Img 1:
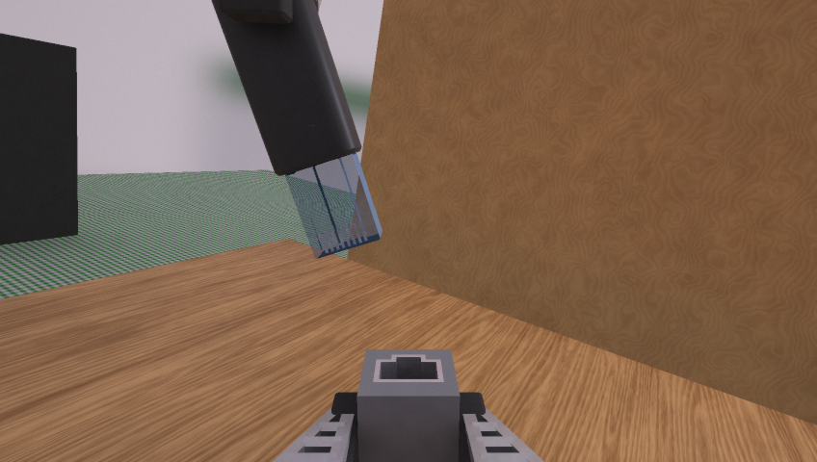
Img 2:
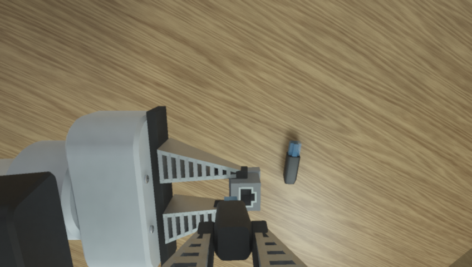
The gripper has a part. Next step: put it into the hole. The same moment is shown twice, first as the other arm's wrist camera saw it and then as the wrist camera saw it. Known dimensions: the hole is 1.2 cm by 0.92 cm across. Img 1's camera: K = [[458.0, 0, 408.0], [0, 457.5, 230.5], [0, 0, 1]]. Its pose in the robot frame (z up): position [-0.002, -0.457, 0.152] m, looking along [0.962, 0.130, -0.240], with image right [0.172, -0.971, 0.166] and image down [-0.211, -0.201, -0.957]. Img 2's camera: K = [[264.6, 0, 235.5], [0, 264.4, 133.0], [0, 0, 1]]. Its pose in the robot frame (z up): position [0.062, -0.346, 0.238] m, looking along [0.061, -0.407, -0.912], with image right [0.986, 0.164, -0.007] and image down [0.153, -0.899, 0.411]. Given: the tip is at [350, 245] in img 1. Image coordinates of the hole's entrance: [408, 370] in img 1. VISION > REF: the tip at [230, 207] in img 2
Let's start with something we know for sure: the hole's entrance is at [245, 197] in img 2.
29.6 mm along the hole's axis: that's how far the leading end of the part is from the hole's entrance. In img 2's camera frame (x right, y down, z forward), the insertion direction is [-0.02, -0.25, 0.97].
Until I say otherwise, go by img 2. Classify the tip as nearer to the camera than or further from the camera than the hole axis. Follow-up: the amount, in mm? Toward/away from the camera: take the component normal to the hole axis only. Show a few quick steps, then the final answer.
Img 2: tip at [230, 207], hole at [245, 197]
Img 1: tip at [350, 245], hole at [408, 370]
Let g be the gap along the axis, d the offset away from img 2's camera, and s the offset to the right in img 2
s ≈ -9.1 mm
In img 2 it looks 4.3 mm out along the axis: 0.48 g + 0.88 d + 0.05 s = 4.3
In img 1 it looks 21.0 mm out along the axis: 0.87 g + 0.02 d + 0.49 s = 21.0
Solving: g = 29.5 mm, d = -10.7 mm
So: 10.7 mm nearer
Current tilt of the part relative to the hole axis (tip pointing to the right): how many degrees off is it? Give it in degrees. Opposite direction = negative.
-2
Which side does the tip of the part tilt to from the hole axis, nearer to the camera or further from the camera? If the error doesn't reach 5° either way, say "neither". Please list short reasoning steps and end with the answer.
If it were straight, the part would be seen about 30° from end-on
It's seen about 13° from end-on
Its tail end leans 30 - 13 = 17° nearer to the camera, so its tip points further from the camera
So: Further
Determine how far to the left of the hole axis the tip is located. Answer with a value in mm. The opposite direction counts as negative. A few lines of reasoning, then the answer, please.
Tip at [230, 207], hole at [245, 197]
Gap along the axis ≈ 29.6 mm
Pushed straight in, it lands at [230, 182]
Its miss has a component of 14.4 px to the left
Scale that way ≈ 1.58 px/mm
Offset = 14.4 / 1.58 = 9.1 mm
So: 9.1
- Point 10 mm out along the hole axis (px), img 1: [408, 326]
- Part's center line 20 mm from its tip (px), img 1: [311, 134]
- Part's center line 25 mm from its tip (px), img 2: [231, 221]
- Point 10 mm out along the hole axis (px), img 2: [246, 205]
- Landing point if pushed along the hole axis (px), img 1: [354, 396]
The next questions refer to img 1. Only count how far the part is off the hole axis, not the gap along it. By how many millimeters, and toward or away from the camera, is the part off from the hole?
9.0 mm toward the camera.
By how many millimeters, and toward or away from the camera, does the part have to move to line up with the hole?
9.0 mm away from the camera.
